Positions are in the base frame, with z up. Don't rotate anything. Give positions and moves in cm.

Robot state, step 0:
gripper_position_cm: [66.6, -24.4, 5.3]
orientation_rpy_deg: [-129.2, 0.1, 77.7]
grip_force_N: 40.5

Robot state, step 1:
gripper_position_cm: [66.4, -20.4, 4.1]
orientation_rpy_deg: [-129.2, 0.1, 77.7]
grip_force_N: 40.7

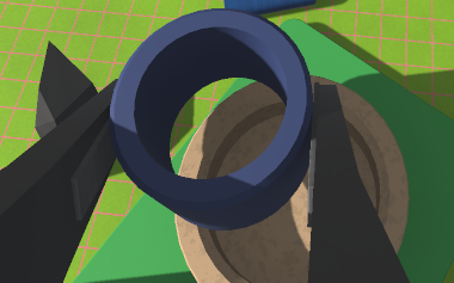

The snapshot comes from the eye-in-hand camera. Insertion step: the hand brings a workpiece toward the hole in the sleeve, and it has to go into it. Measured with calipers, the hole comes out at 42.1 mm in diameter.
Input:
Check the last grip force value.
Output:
40.7 N
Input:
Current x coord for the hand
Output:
66.4 cm
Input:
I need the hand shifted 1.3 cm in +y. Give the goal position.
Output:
[66.4, -19.1, 4.1]
